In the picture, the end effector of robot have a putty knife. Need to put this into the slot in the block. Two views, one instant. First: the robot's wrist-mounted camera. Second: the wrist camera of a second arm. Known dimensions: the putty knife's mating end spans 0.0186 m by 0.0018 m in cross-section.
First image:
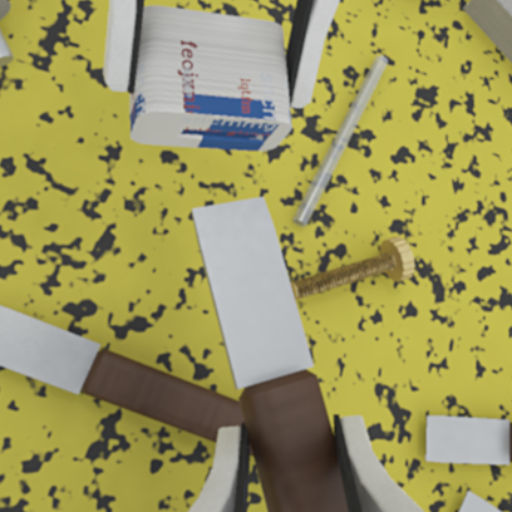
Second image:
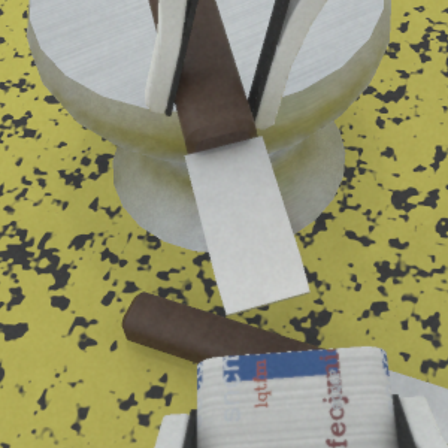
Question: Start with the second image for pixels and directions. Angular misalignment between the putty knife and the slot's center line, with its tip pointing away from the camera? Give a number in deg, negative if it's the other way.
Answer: -1
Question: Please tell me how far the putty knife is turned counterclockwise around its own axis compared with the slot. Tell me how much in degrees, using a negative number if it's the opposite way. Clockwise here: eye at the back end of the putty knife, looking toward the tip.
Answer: -1
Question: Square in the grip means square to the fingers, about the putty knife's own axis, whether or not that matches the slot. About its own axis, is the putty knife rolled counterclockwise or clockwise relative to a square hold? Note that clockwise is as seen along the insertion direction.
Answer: Clockwise
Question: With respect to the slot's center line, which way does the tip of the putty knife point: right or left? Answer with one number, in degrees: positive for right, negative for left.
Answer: 12
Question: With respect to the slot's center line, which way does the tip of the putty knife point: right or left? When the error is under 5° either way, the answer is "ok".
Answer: Right
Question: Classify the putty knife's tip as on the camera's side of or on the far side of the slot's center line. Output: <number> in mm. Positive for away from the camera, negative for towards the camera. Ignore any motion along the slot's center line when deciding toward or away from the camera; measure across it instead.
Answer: 2.5
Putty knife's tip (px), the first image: x=228, y=203
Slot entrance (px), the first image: x=224, y=136
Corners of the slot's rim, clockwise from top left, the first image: x=184, y=130, x=267, y=136, x=263, y=142, x=180, y=136
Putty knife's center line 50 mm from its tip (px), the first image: x=286, y=417
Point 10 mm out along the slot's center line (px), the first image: x=227, y=176
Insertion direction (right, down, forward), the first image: [-0.09, -0.95, 0.30]
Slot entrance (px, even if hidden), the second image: x=274, y=373
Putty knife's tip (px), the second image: x=268, y=304
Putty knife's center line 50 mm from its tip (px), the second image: x=215, y=119
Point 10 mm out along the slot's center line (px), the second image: x=272, y=325
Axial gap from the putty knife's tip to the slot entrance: 15.8 mm
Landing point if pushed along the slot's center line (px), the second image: x=272, y=377
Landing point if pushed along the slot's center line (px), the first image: x=224, y=140
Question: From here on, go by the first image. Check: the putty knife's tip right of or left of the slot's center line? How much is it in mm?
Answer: Left, 0.1 mm
